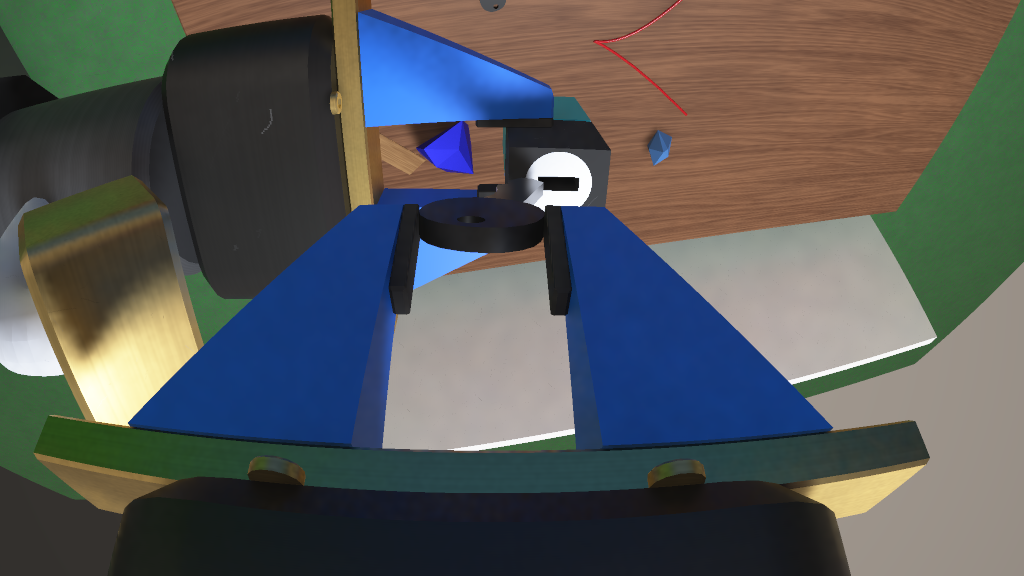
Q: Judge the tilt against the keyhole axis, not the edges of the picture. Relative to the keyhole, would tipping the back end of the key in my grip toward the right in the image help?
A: Yes
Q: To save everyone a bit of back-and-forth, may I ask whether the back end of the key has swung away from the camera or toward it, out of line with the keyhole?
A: Toward
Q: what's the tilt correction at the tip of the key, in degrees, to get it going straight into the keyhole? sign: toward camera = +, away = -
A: +14°
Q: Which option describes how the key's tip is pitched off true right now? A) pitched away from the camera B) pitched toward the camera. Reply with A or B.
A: A
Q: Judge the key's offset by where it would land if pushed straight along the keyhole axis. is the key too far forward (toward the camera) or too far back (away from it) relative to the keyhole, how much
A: too far forward, 1.8 mm
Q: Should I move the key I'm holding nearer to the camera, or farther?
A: I should move it farther.
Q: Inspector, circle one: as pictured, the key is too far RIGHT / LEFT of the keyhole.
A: Left
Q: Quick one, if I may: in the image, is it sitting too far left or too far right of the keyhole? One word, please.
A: left
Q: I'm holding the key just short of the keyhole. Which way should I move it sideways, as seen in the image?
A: Right.
